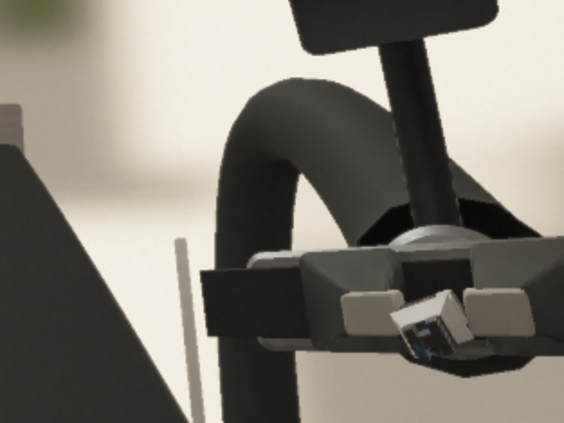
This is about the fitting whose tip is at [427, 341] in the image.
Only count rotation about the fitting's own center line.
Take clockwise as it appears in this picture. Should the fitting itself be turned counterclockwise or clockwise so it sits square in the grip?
Clockwise
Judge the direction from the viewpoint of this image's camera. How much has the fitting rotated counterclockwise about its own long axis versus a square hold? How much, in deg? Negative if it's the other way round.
19
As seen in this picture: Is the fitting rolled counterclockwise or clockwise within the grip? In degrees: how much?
Counterclockwise, 19 degrees
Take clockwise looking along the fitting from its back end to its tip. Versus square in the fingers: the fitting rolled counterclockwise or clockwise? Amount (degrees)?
Clockwise, 19 degrees
